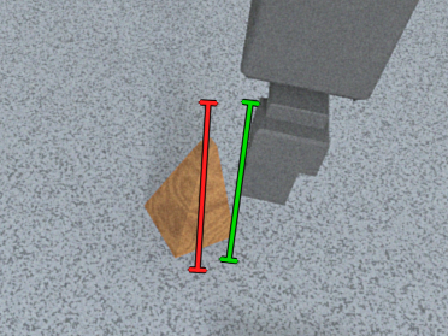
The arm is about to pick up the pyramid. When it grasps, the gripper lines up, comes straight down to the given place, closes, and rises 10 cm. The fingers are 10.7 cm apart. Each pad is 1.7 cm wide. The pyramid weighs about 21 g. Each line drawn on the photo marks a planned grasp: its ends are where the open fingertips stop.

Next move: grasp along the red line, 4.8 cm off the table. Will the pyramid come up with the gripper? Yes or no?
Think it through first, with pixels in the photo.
Open fingertips: (197, 270) and (208, 102)
Way in: clear.
The fingers overlap it by 1.6 cm from their tips.
Width at the pads: 1.7 cm
Once gripped, the pads press on it about 20° from head-on.
Weight: about 21 g
Center of mass: (193, 200), 0.0 cm horizontally from the middle of where it's gripped
The pads can hold that.
Answer: Yes
